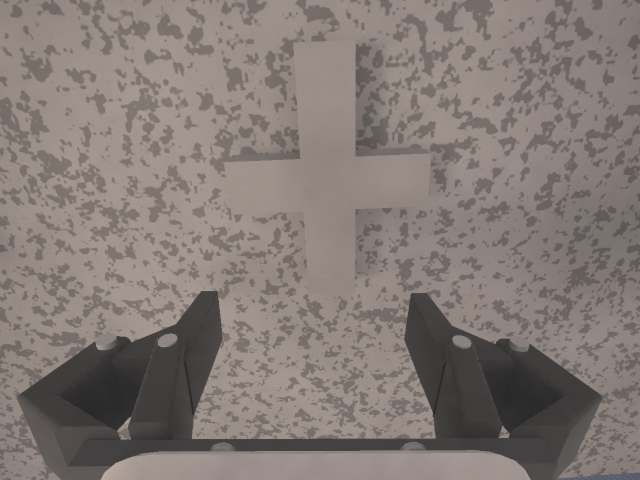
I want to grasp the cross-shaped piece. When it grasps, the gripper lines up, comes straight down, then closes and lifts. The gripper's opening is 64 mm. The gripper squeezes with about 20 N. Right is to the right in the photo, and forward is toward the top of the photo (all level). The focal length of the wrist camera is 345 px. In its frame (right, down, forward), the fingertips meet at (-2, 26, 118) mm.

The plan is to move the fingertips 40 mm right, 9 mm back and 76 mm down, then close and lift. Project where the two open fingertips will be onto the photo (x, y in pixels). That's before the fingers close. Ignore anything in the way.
(328, 246) and (442, 247)

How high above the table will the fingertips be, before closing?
12 mm

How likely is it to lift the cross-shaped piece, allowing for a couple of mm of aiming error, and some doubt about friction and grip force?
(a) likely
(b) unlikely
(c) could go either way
b
